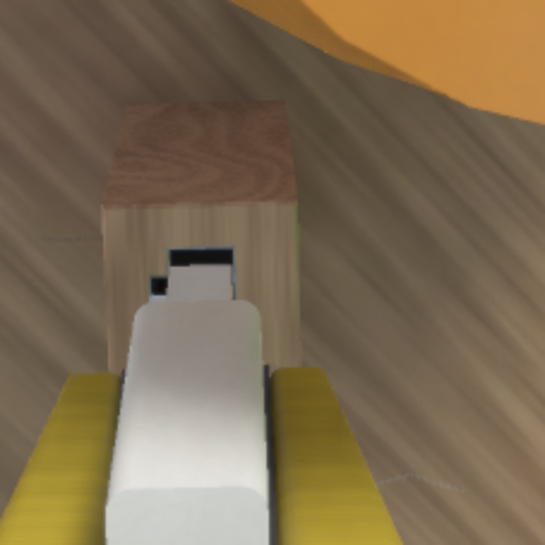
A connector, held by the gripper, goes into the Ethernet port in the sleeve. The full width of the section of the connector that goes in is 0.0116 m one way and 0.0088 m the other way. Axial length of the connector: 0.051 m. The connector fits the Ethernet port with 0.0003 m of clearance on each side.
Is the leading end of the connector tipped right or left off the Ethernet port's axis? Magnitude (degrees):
0°

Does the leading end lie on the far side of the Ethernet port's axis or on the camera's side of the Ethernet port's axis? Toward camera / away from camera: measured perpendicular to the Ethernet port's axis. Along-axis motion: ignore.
camera's side

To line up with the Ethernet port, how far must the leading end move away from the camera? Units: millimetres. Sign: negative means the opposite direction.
+2.4

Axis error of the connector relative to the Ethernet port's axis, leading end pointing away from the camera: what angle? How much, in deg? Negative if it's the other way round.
0

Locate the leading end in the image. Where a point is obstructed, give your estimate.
(202, 315)

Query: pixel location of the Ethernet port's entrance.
(202, 299)

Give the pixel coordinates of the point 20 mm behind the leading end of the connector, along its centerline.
(198, 400)

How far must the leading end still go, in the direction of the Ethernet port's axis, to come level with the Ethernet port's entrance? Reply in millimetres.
10.2 mm

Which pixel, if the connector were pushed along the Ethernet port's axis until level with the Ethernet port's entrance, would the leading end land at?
(203, 279)

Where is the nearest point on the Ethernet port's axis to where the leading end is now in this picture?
(200, 336)
